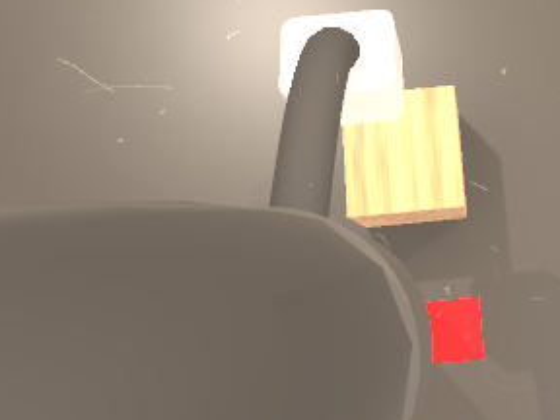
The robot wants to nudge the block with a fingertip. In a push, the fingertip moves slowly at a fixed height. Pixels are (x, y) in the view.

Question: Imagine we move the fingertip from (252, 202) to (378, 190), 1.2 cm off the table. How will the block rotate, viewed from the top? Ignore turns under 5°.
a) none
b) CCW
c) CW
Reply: b
